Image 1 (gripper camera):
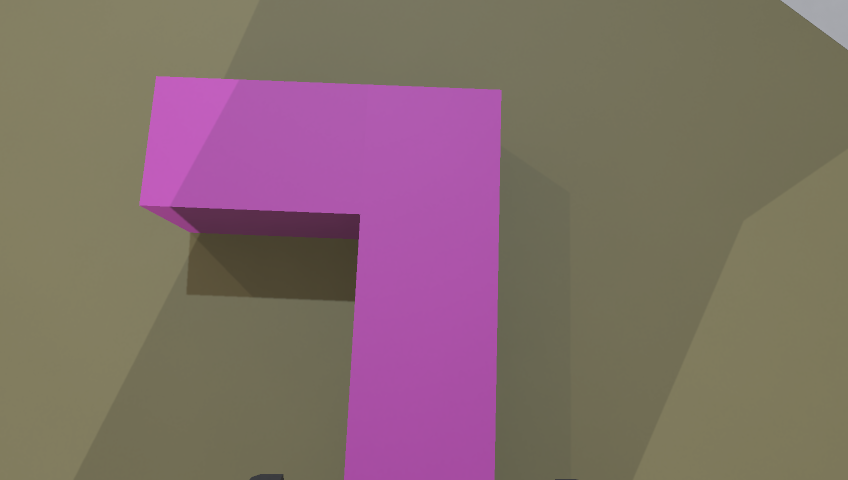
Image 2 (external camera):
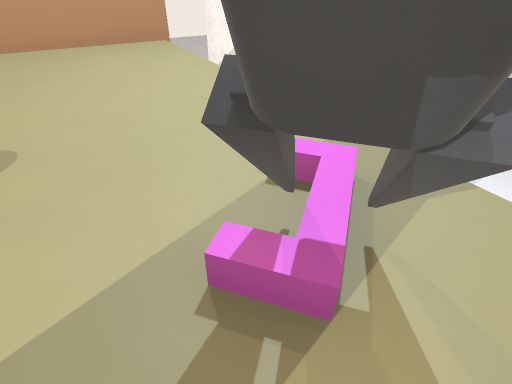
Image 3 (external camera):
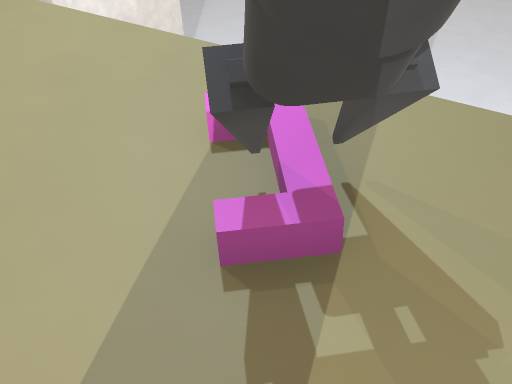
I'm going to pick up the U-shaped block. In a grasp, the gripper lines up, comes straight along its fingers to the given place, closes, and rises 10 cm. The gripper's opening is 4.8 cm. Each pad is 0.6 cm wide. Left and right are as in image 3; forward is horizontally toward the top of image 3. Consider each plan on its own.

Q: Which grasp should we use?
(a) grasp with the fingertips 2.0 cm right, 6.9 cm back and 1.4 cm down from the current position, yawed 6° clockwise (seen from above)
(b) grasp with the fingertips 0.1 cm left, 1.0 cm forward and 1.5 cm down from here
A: (b)
